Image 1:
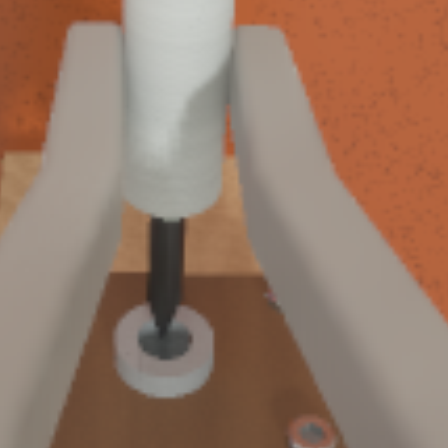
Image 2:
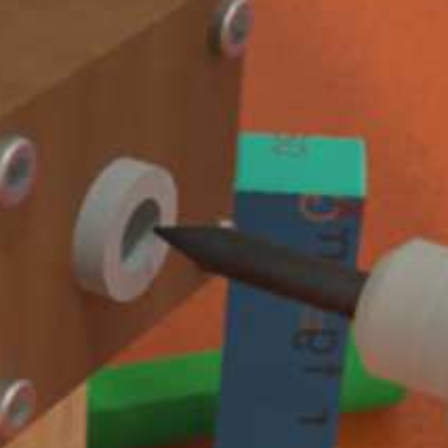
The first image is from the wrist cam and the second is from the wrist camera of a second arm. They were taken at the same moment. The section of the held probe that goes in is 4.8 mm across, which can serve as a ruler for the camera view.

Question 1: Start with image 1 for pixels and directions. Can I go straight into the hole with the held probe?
Yes. It's lined up and straight, so push it straight in.
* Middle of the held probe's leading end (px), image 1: [162, 336]
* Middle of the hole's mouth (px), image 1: [164, 338]
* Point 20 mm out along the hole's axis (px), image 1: [170, 227]
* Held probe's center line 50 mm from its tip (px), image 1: [177, 33]
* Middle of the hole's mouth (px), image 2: [141, 235]
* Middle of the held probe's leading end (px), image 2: [153, 229]
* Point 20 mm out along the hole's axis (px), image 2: [316, 292]
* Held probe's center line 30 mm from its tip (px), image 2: [425, 317]
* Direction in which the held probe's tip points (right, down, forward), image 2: [-0.82, -0.36, 0.44]
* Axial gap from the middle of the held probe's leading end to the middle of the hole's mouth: 1 mm
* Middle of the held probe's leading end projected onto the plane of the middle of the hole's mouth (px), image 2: [143, 226]
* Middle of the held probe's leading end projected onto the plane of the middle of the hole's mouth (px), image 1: [161, 343]

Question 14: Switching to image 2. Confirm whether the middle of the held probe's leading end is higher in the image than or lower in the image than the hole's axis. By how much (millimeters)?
Higher, 1 mm

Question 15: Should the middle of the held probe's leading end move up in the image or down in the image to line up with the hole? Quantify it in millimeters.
Down, 1 mm

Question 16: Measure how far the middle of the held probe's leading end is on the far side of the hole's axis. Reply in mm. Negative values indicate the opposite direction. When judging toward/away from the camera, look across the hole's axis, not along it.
0
